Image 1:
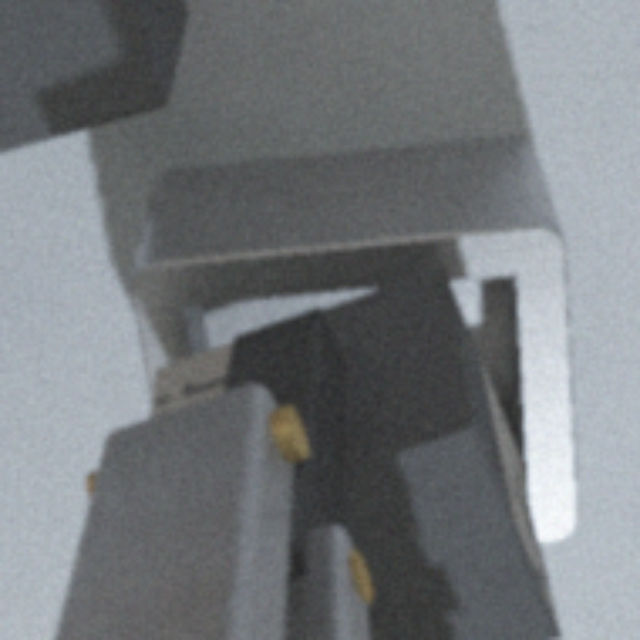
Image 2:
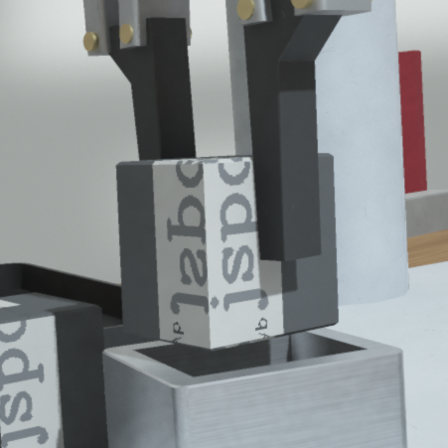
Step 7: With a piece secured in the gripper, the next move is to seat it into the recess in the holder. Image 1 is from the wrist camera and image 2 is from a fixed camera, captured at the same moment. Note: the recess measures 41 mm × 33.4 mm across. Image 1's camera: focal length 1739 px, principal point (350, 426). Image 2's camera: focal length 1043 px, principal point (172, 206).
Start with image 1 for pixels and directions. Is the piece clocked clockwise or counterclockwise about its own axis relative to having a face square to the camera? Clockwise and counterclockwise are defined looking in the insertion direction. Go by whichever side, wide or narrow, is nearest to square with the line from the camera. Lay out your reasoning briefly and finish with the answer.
Across its leading end, its midline runs from (209, 460) to (478, 366)
Square to the camera, that would run from (198, 423) to (485, 405)
So it's rolled about 18° counterclockwise
Final answer: Counterclockwise

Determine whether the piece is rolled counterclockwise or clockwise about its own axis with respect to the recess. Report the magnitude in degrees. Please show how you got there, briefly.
Across its leading end, its midline runs from (209, 460) to (478, 366)
Matched to the recess, that would run from (199, 429) to (485, 399)
So it's rolled about 15° counterclockwise
Final answer: Counterclockwise, 15°

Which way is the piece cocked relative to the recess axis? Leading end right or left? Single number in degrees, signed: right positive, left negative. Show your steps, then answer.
Leading end at (342, 414)
20 mm back along its center line: (347, 499)
If it were straight, that would be at (344, 499)
The difference has a component of 3.2 px right
At about 8.74 px/mm, that's 3.2 / 8.74 = 0.4 mm
Its back end leans asin(0.4 / 20) = 1° that way, so its leading end points left
Final answer: -1

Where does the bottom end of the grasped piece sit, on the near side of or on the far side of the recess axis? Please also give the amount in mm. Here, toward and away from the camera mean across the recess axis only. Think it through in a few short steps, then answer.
Image 1: leading end at (342, 414), recess at (363, 409)
Image 2: leading end at (231, 329), recess at (246, 349)
Let g be the gap along the axis, d the offset away from image 1's camera, and s the offset to the right in image 1
s ≈ -2.6 mm
In image 1 it looks 0.5 mm out along the axis: 0.48 g + 0.87 d + 0.01 s = 0.5
In image 2 it looks 4.4 mm out along the axis: 0.98 g - 0.19 d + 0.08 s = 4.4
Solving: g = 4.4 mm, d = -1.8 mm
Final answer: Near side, 1.8 mm

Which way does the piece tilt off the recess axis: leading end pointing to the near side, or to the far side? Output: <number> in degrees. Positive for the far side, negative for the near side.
0

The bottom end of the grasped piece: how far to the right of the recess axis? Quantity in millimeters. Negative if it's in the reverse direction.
-2.6
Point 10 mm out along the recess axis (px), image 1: (365, 449)
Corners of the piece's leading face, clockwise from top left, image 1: (164, 369), (440, 269), (513, 457), (252, 547)
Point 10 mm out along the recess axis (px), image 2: (244, 304)
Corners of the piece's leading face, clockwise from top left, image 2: (128, 334), (247, 312), (334, 325), (211, 351)
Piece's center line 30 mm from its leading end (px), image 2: (225, 194)
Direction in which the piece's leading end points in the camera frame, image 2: [0.04, 1.00, 0.06]
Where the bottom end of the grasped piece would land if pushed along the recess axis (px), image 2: (232, 349)
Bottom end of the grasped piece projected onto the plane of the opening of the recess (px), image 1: (341, 397)
